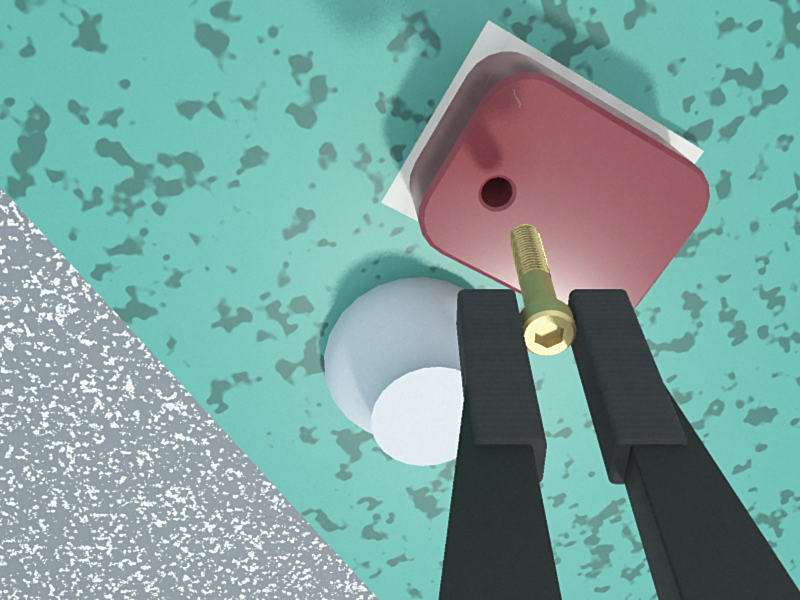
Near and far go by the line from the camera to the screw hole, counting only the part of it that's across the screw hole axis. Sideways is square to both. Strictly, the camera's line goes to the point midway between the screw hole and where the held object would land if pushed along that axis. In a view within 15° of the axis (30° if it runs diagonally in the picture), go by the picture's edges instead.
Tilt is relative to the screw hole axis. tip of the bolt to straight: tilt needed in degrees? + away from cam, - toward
+3°

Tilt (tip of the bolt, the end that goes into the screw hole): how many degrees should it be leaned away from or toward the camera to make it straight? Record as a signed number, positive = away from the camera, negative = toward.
3°

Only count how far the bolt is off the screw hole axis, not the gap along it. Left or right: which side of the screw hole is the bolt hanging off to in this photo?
right

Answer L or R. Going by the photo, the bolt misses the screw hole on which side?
R

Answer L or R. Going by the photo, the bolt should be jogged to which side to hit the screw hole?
L

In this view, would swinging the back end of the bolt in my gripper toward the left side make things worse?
Yes

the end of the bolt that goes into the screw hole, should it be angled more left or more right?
left

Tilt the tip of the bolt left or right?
Left

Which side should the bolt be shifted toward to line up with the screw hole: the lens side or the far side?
the lens side
